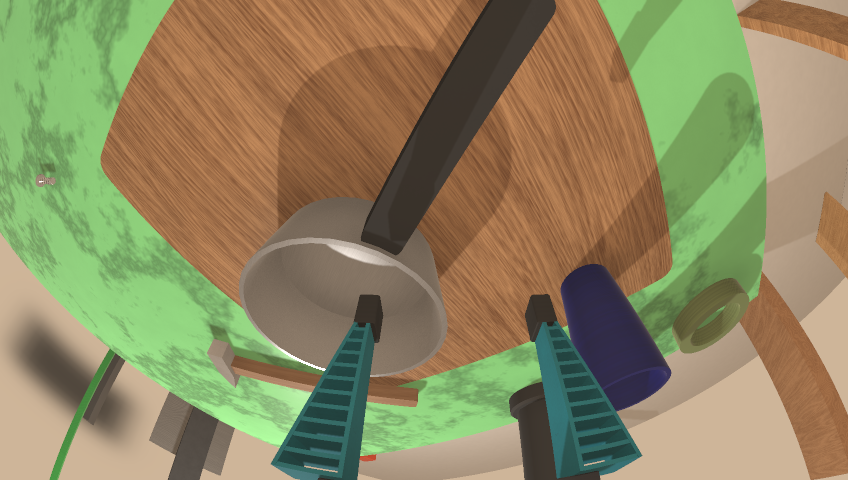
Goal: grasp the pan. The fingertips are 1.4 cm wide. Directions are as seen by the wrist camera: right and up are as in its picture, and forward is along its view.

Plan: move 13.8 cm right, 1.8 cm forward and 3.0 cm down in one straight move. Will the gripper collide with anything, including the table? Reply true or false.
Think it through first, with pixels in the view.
Path of the gripper's tip: (455, 306) to (651, 333)
Height above the table: 7.3 cm to 7.3 cm
After 7.3 cm, a finger hits the cup at (655, 366).
Answer: true
